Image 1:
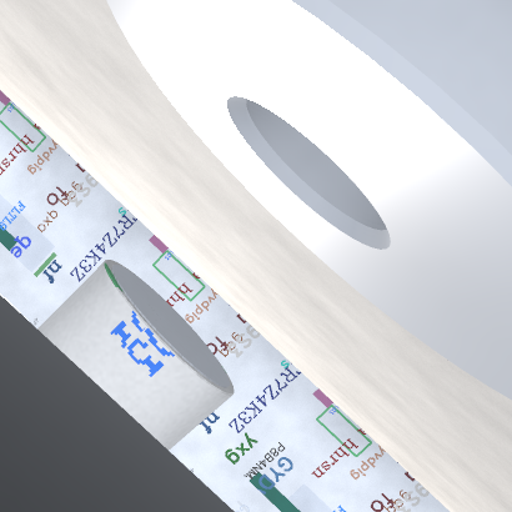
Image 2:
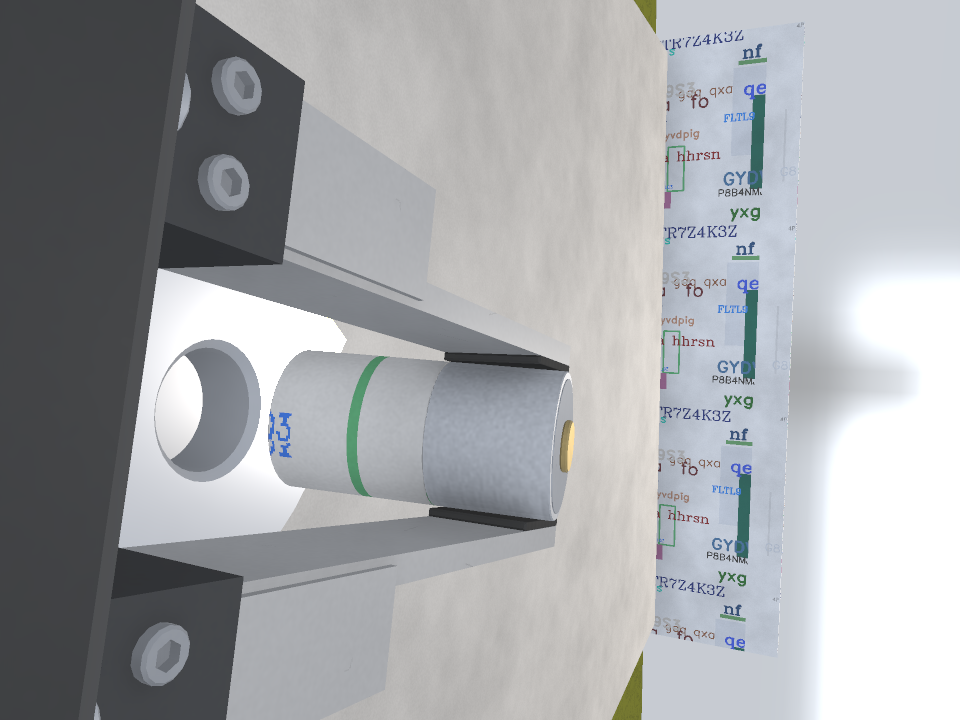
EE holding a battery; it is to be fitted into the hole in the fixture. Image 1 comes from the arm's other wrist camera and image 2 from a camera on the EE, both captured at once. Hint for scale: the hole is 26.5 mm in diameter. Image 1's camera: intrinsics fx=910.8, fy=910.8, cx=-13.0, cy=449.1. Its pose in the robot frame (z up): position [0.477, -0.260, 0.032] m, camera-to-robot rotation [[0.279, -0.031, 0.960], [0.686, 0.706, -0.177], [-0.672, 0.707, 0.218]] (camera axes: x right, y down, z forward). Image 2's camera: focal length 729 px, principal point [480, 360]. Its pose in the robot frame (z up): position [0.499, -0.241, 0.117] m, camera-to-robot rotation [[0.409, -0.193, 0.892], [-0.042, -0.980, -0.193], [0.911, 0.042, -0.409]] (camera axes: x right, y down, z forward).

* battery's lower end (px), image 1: [171, 324]
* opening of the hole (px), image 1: [306, 174]
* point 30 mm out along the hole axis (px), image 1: [152, 333]
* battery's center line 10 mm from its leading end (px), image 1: [120, 372]
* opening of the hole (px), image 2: [212, 410]
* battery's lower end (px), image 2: [302, 417]
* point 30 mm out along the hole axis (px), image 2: [329, 421]
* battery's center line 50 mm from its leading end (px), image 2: [563, 445]
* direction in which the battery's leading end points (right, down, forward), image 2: [-0.97, -0.08, 0.24]
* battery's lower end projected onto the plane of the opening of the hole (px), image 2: [194, 407]
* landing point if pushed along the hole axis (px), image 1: [318, 174]
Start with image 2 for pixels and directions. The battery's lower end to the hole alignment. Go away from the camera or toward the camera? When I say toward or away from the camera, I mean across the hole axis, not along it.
away
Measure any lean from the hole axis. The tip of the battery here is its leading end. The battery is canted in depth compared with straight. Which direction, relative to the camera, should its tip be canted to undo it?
Away from the camera
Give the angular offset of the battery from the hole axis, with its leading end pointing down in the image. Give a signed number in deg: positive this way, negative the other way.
-1
